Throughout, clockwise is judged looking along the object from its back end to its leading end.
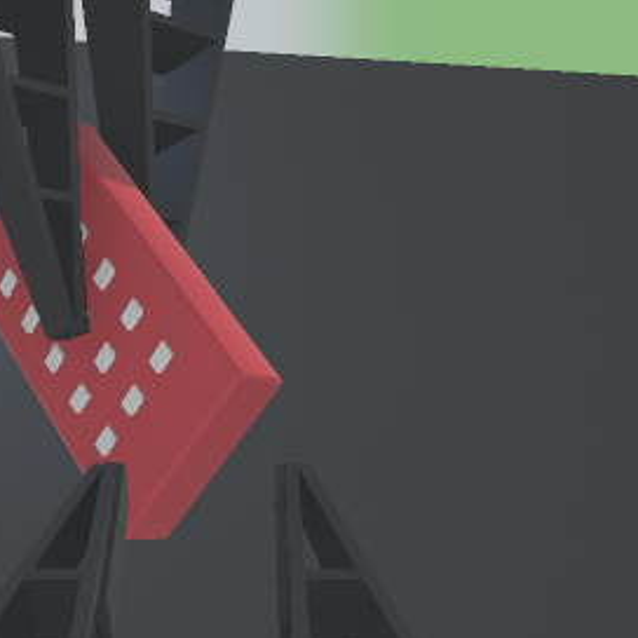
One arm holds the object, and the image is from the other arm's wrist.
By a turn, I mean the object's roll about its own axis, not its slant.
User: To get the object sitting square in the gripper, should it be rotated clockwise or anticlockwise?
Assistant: clockwise
